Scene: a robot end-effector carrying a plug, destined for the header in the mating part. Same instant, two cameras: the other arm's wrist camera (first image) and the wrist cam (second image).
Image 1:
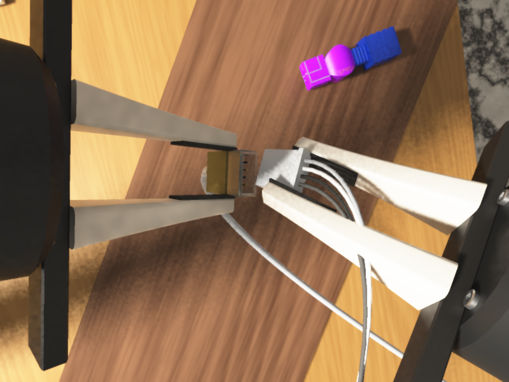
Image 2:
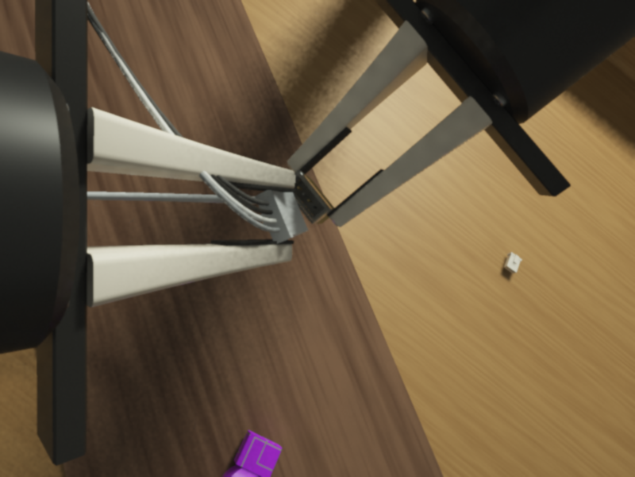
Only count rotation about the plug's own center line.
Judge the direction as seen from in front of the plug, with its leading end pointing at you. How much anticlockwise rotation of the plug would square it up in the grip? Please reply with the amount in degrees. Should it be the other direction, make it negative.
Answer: 25
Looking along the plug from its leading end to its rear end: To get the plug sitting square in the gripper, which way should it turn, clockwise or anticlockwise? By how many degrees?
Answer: anticlockwise, 25 degrees
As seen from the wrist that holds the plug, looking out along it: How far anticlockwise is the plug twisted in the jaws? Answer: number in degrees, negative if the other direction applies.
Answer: 25
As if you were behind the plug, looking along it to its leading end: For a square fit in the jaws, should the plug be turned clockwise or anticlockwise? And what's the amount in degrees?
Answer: clockwise, 25 degrees
